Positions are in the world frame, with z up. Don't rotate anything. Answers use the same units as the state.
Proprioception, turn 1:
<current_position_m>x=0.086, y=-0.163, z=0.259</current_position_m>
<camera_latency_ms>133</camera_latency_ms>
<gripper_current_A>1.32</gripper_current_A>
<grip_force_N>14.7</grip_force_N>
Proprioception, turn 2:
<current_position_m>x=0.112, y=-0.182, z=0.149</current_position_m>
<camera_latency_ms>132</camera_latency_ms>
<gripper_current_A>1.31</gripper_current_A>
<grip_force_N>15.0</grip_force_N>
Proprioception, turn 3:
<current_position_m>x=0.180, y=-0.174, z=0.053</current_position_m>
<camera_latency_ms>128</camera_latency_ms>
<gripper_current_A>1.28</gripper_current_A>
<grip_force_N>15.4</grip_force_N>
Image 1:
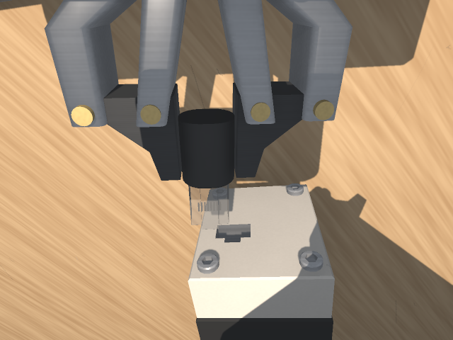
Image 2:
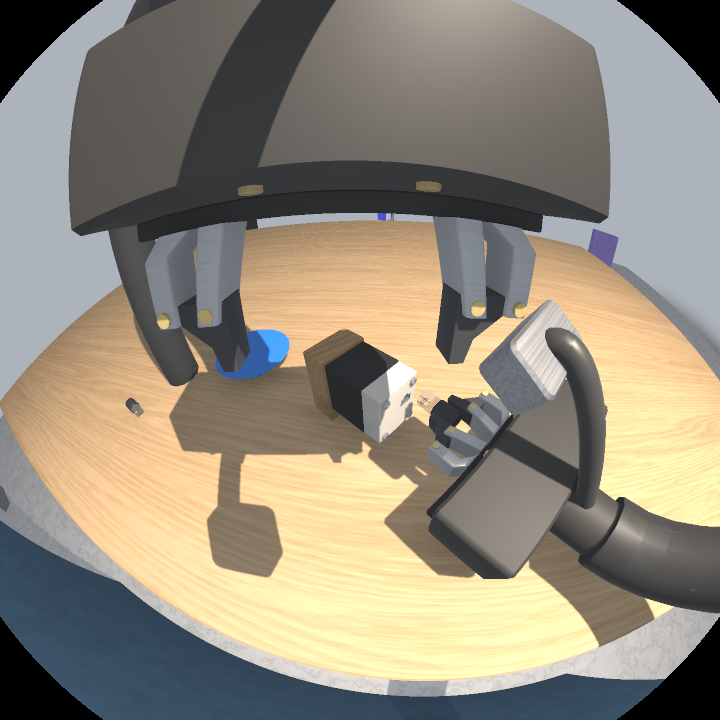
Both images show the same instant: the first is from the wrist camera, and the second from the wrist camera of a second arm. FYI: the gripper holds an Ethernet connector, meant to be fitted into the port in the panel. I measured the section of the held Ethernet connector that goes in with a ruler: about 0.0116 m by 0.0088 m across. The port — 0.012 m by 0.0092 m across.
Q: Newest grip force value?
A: 15.4 N

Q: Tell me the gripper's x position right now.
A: 0.180
